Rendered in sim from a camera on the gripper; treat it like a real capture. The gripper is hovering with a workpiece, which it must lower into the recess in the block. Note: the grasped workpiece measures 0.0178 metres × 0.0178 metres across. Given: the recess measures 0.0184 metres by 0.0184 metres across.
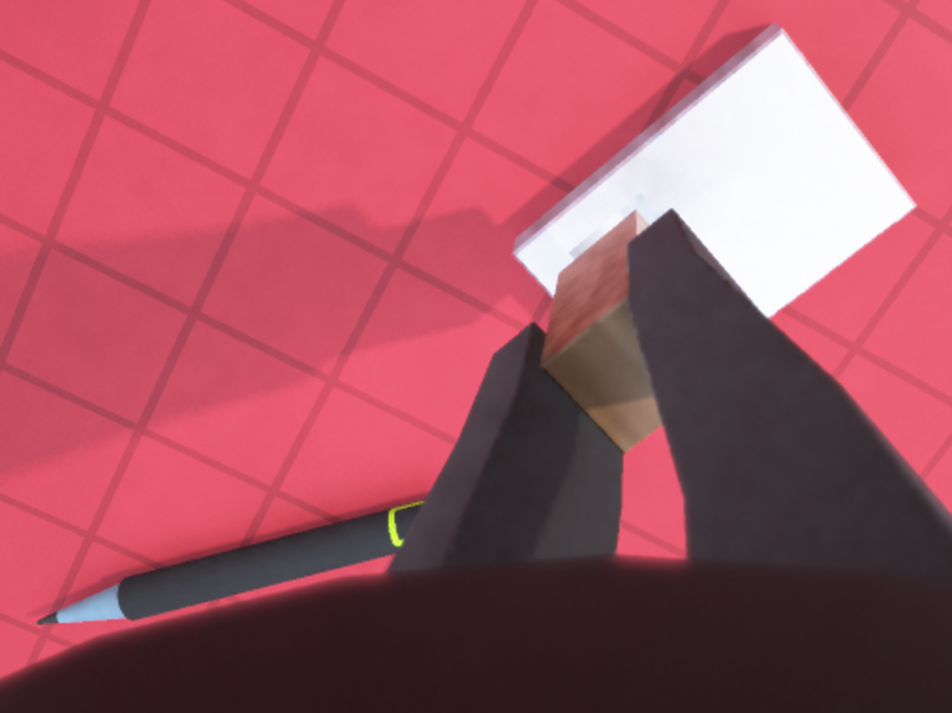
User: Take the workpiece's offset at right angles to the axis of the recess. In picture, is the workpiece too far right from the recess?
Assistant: No

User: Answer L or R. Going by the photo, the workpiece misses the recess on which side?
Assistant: L

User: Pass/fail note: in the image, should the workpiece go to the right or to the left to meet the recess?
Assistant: To the right

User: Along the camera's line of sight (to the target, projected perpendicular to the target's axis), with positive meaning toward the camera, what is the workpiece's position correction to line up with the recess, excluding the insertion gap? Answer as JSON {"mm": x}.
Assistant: {"mm": -3.3}

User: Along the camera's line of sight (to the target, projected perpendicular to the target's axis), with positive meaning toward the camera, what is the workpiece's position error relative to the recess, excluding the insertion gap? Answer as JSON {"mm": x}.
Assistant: {"mm": 3.3}

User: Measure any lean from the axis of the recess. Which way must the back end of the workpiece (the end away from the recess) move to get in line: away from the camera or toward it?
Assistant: Away from the camera
